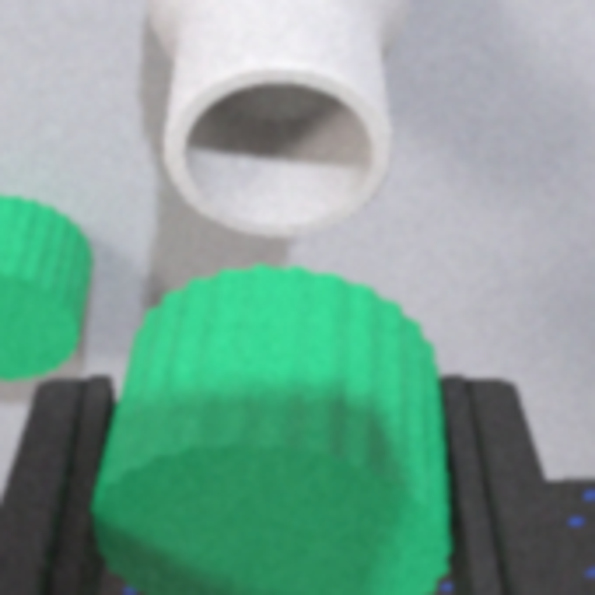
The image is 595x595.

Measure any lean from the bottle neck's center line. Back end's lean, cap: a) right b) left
b
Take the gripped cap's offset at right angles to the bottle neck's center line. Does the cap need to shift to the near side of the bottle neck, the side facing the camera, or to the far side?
near
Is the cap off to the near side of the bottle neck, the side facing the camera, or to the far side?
far
